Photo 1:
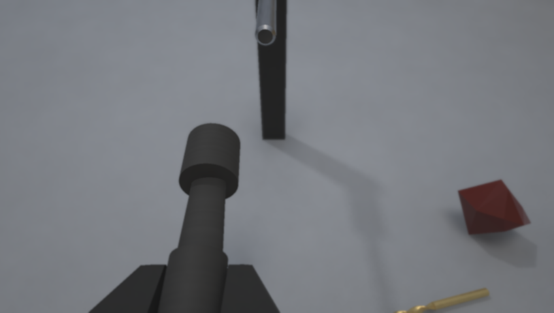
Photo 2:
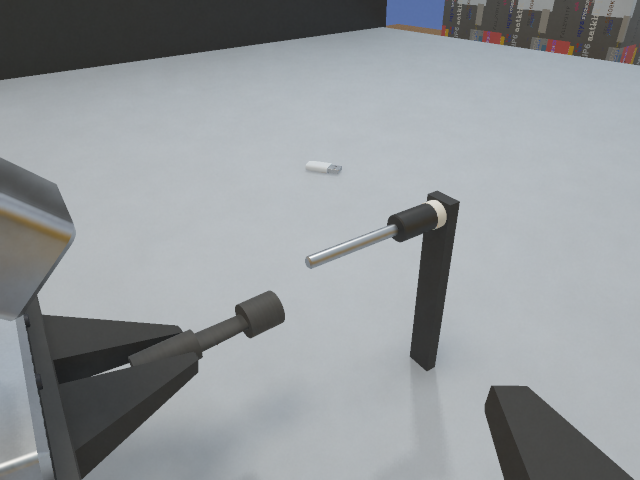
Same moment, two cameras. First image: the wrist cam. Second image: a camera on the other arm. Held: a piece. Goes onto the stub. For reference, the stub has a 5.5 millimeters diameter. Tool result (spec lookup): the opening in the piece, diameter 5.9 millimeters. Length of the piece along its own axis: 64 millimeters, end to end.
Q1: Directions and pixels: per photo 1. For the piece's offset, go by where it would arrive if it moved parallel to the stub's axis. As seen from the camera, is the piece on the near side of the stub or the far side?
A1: far

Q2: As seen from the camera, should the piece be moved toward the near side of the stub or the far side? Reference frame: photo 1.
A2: near

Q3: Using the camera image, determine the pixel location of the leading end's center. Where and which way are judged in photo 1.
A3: (214, 142)

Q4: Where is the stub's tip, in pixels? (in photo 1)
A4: (265, 36)

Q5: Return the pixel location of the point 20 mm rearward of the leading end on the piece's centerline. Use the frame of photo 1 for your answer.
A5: (207, 193)

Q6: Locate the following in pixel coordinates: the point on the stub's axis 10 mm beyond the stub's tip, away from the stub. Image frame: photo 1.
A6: (264, 55)

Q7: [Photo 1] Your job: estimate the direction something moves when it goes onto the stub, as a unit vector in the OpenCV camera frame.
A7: [0.00, -0.71, 0.70]

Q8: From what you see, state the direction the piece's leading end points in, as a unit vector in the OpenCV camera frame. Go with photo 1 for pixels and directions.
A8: [-0.05, -0.71, 0.70]

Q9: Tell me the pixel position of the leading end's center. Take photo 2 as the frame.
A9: (276, 306)

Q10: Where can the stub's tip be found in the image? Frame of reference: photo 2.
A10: (307, 263)

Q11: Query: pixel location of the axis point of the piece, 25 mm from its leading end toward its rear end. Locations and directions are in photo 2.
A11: (226, 329)

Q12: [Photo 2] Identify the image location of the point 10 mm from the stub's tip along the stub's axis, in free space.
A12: (285, 271)

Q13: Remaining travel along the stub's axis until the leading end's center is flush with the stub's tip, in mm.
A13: 7.8 mm

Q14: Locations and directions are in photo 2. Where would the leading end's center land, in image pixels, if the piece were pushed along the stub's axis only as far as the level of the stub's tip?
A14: (290, 300)

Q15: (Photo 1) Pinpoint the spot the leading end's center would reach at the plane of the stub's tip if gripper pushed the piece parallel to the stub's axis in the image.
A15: (217, 126)
